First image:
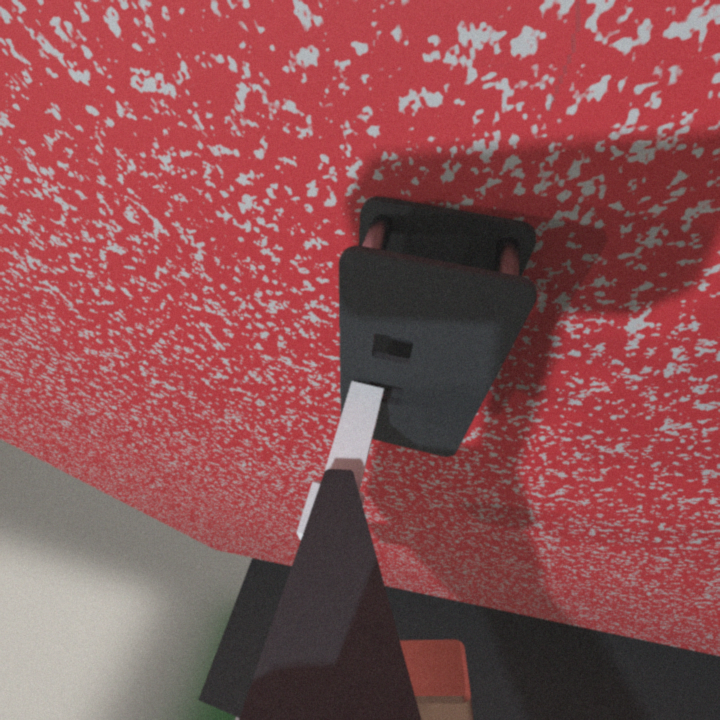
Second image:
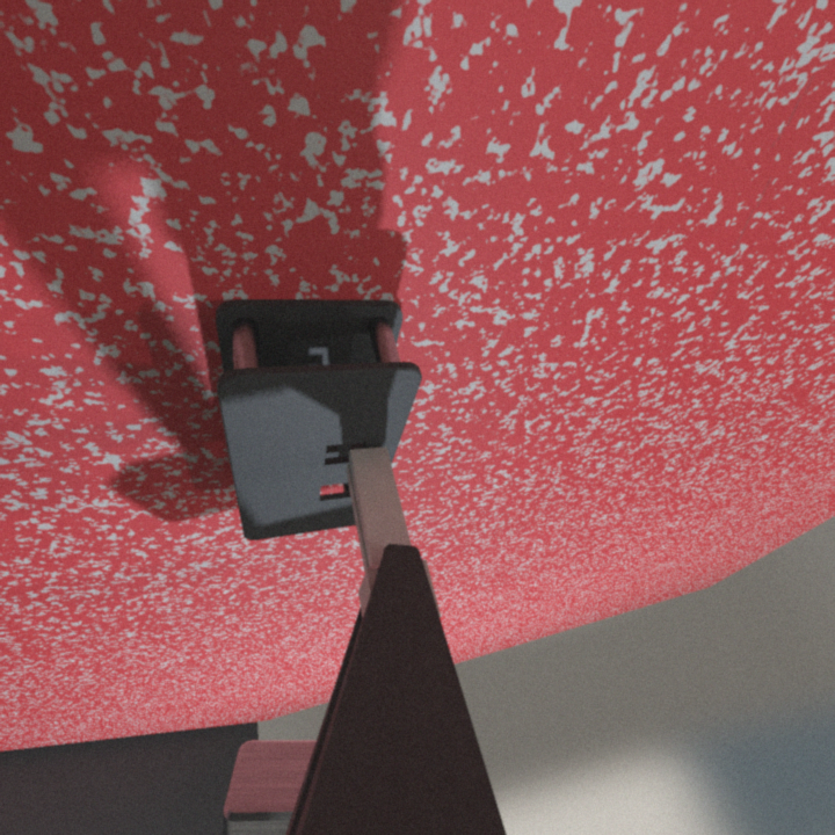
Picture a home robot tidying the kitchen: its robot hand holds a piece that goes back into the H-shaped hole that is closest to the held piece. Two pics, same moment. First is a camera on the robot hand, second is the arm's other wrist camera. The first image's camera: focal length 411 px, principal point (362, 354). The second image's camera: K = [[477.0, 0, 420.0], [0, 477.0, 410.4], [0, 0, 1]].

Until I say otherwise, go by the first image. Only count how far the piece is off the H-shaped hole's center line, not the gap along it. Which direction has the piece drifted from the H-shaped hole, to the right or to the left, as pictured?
It has drifted to the left.
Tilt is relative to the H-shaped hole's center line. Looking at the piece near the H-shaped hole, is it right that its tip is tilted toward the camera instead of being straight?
Yes
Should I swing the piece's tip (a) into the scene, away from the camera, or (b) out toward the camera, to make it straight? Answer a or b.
a
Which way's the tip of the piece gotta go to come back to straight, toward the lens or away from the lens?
Away
